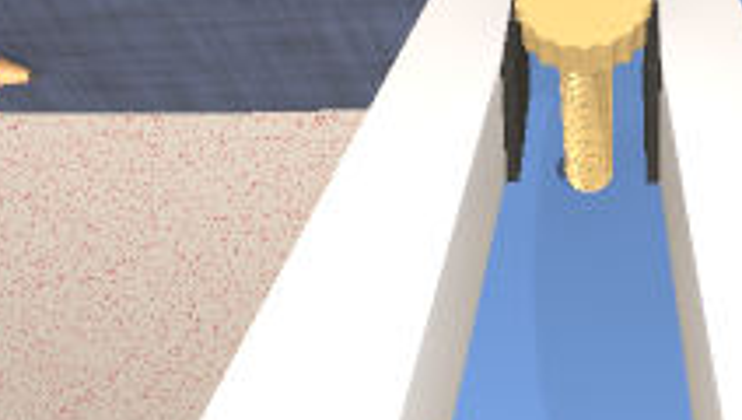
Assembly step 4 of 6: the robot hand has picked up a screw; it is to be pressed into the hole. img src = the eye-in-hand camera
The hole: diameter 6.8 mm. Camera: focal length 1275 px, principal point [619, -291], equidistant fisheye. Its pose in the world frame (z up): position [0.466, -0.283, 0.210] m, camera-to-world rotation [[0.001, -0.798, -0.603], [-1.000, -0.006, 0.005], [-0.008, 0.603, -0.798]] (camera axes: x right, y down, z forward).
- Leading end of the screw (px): [589, 172]
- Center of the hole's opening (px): [583, 168]
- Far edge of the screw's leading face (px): [588, 153]
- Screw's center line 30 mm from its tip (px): [584, 30]
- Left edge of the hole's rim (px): [556, 169]
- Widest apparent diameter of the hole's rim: 53 px
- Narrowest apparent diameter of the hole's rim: 44 px
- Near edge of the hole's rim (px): [583, 191]
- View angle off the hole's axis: 32°
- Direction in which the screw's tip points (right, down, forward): [0.00, 0.79, 0.62]
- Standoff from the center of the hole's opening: 0.2 mm
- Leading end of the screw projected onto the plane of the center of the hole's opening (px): [589, 173]
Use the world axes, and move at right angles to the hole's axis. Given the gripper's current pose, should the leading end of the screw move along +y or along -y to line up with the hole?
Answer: +y
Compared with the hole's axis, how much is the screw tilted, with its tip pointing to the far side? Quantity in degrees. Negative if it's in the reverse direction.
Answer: 1
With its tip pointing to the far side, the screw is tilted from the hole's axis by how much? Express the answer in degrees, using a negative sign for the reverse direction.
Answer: 1
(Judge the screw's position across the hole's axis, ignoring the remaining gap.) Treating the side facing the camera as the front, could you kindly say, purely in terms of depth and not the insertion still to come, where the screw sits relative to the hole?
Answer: In front of it
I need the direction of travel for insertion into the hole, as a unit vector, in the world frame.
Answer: [-1.00, 0.01, 0.00]
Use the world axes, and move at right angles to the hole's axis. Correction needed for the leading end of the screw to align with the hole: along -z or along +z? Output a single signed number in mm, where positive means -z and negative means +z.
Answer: 0.8
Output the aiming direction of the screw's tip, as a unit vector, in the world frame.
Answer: [-1.00, 0.00, -0.02]
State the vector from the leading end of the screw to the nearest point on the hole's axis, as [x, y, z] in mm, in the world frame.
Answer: [0.0, 0.8, -0.8]
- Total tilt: 1°
